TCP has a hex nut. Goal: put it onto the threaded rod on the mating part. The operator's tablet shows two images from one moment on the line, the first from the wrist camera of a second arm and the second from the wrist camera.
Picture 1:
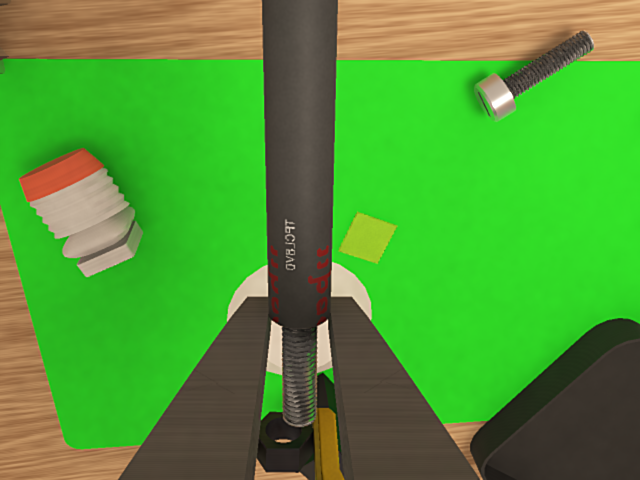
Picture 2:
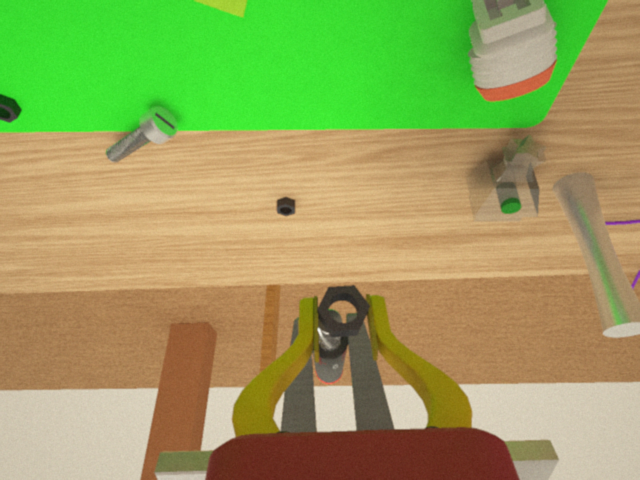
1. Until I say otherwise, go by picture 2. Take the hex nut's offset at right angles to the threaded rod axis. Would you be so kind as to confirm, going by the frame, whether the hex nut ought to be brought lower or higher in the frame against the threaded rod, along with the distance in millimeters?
Lower, 1.0 mm
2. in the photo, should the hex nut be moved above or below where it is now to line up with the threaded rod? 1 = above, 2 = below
2
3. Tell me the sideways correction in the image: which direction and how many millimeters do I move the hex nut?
Left, 4.6 mm
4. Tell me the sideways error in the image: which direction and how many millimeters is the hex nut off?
Right, 4.6 mm
